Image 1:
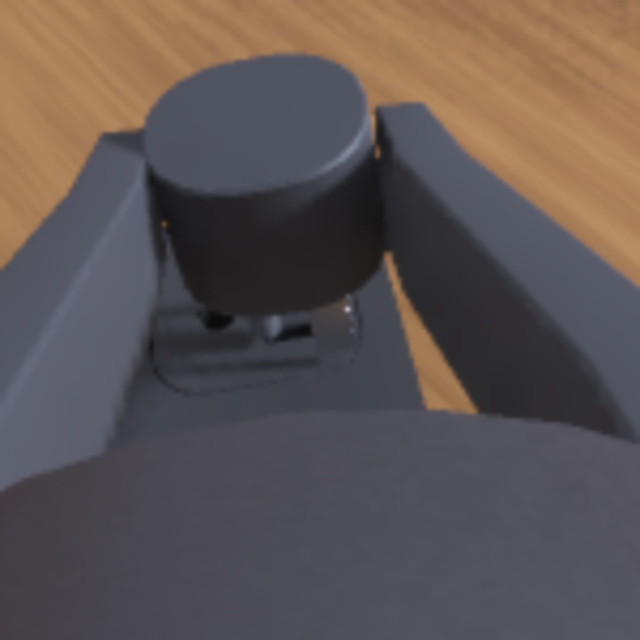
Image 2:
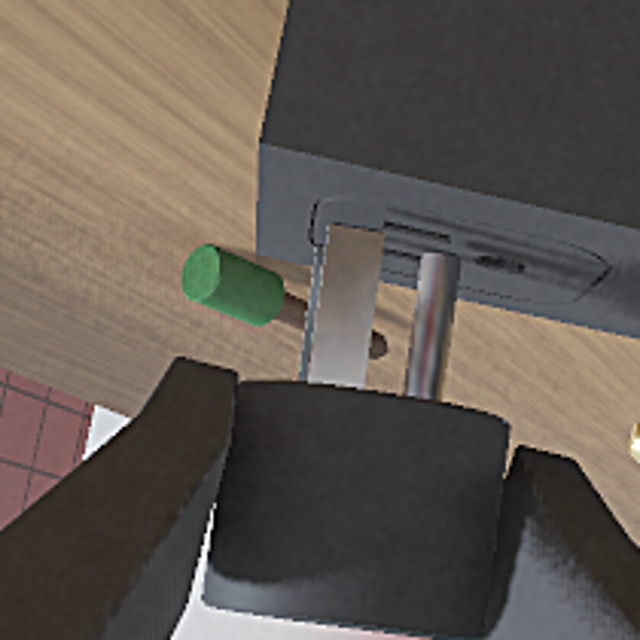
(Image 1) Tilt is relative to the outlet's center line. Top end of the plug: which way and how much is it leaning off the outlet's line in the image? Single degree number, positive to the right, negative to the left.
-4°
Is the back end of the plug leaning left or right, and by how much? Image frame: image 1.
Left, 4°
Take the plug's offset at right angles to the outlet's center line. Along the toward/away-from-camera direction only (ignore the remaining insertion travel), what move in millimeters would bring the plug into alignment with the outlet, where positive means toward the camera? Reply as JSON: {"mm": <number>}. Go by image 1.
{"mm": -7.2}
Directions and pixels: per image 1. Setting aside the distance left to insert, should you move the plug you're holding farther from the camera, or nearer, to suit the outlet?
Farther
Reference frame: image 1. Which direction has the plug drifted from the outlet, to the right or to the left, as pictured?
It has drifted to the right.
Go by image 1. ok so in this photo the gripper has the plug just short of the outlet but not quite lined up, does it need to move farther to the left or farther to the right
farther to the left
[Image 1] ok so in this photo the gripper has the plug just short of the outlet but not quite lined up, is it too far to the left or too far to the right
too far to the right
